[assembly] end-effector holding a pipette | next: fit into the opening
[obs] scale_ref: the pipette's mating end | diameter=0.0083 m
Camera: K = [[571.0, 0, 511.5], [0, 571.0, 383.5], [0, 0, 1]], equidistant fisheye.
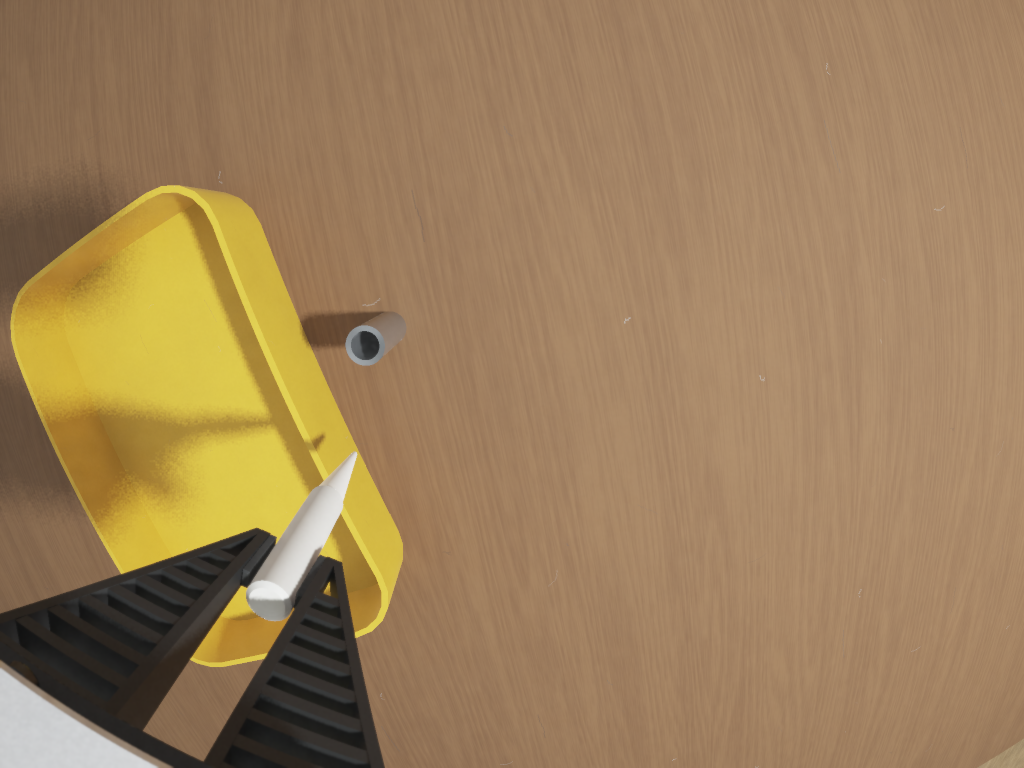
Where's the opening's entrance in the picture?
(365, 345)
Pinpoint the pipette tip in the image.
(354, 454)
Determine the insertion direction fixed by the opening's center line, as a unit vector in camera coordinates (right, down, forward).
[-0.01, -0.23, 0.97]
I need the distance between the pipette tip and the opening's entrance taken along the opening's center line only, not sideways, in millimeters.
6.6 mm
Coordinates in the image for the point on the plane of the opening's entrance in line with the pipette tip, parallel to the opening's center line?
(359, 447)
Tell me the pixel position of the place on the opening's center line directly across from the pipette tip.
(359, 349)
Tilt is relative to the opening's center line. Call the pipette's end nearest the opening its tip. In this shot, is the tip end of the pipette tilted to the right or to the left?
It's tilted to the left.
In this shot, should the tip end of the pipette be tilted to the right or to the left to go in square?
It should be tilted to the right.
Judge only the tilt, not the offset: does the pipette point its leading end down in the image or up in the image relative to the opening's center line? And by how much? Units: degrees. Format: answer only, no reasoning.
Down, 0.6 degrees
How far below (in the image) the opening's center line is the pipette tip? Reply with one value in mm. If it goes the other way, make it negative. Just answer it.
33.5
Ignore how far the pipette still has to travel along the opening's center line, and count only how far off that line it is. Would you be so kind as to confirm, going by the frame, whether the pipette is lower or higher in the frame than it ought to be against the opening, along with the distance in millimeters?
Lower, 33.5 mm
